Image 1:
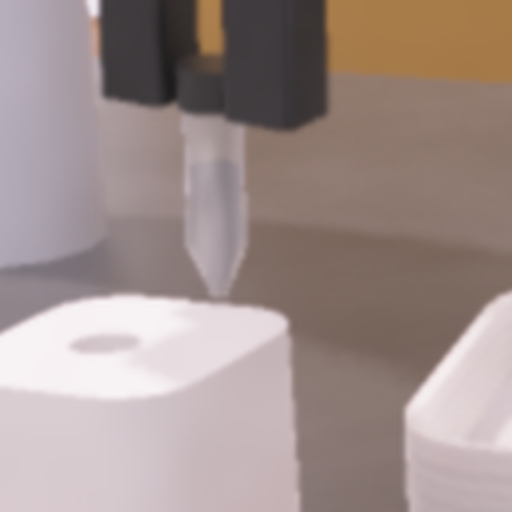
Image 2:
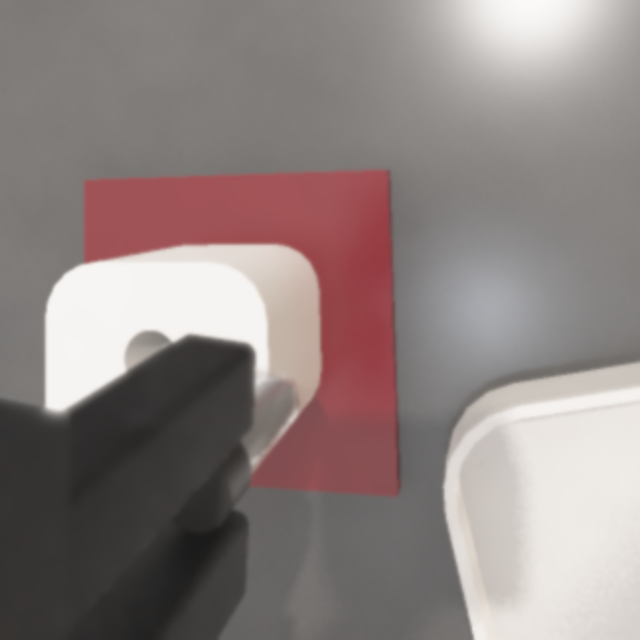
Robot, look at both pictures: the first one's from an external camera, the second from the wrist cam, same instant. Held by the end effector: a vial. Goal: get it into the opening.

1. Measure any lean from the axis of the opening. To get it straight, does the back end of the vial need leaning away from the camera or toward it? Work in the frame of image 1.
Away from the camera
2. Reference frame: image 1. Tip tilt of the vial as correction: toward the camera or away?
As correction, the tip should be tilted 6° toward the camera.
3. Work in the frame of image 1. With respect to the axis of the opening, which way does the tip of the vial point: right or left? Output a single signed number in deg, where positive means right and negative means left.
-2
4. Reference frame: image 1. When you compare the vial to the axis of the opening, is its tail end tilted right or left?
right
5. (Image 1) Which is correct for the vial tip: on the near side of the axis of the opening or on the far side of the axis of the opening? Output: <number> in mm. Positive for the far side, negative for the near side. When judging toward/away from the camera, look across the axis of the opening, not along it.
22
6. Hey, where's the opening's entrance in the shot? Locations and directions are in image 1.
(105, 343)
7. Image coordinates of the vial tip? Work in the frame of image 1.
(218, 294)
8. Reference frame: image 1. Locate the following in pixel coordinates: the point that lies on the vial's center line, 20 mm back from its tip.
(215, 177)
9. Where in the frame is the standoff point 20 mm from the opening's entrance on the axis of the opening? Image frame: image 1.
(94, 217)
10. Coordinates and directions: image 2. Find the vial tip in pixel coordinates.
(289, 383)
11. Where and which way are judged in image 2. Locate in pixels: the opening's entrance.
(150, 359)
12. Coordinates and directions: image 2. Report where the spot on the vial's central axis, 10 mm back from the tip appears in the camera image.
(270, 404)
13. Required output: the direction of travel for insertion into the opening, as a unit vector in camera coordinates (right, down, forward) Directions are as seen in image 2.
[0.22, 0.05, 0.97]
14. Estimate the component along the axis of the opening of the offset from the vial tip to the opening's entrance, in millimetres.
0 mm
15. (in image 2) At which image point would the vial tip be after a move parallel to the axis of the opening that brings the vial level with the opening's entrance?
(290, 383)
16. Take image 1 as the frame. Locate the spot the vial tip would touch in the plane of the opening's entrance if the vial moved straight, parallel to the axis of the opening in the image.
(218, 296)
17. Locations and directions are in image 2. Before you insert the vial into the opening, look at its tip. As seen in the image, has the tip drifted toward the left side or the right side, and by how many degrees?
The right side, 4 degrees
